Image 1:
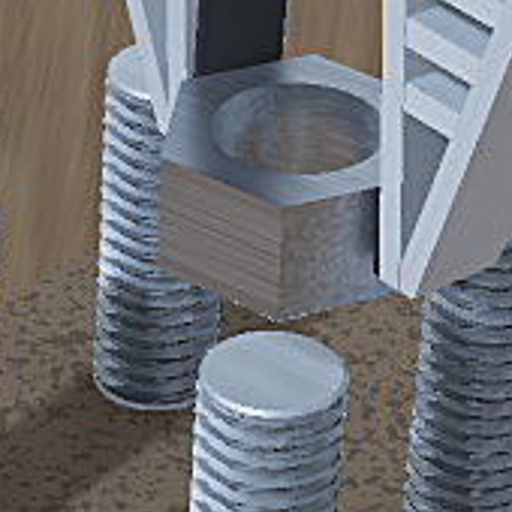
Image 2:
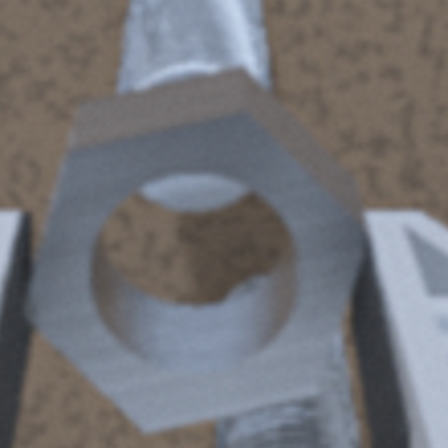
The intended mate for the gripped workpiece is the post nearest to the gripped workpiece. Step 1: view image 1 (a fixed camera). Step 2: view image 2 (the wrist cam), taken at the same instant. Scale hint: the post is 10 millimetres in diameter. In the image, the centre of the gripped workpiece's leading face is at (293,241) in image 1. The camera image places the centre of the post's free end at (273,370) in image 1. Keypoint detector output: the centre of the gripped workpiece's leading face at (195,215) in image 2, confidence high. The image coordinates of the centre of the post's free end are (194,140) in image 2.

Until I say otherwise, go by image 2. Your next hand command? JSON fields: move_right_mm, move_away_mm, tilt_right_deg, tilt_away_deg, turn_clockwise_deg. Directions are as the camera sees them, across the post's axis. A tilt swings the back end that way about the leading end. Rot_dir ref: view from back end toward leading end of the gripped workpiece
{"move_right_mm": 0.0, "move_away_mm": -0.9, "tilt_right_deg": 0, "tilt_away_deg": 2, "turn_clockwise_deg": 0}
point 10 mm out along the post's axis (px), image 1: (283,238)
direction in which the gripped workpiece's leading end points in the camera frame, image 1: [-0.09, 0.90, 0.43]
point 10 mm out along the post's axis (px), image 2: (194,204)
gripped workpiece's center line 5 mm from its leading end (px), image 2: (195,249)
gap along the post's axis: 9 mm
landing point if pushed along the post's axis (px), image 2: (195,154)
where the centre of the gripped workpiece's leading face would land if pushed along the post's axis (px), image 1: (284,365)
